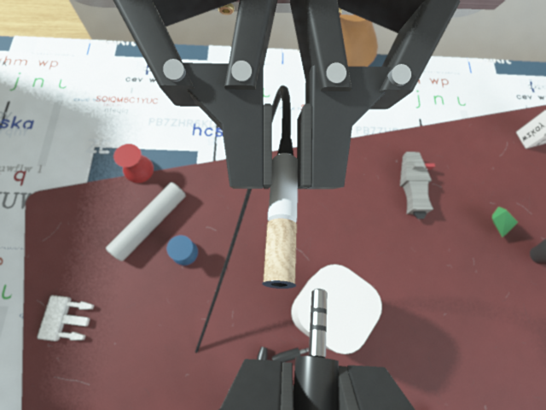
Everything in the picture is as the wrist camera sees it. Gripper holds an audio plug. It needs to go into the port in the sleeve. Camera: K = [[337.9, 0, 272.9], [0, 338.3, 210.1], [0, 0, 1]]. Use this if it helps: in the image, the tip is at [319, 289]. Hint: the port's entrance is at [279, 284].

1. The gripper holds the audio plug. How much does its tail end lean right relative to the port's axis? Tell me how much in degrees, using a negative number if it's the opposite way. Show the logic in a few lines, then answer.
Tip at [319, 289]
20 mm back along its center line: [315, 392]
If it were straight, that would be at [319, 393]
The difference has a component of 4.6 px left
At about 5.23 px/mm, that's 4.6 / 5.23 = 0.9 mm
Its tail end leans asin(0.9 / 20) = 3° that way, so its tip points right
Answer: -3

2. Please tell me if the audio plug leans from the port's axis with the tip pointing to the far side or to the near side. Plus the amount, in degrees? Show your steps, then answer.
If it were straight, the audio plug would be seen about 77° from end-on
It's seen about 75° from end-on
Its tail end leans 77 - 75 = 2° to the near side, so its tip points to the far side
Answer: 2 deg to the far side

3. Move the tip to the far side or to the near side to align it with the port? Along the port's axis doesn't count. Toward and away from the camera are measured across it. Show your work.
Tip at [319, 289], port at [279, 284]
Gap along the axis ≈ 1.3 mm
Pushed straight in, it lands at [319, 284]
Its miss has a component of 2.0 px to the near side
Scale that way ≈ 1.08 px/mm
Offset = 2.0 / 1.08 = 1.9 mm
Answer: far side
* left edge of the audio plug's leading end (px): [313, 289]
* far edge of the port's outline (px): [279, 286]
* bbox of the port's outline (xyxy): [270, 282, 287, 286]
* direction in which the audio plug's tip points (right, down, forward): [0.10, -0.88, 0.46]
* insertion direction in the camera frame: [0.06, -0.90, 0.43]
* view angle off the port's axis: 77 deg
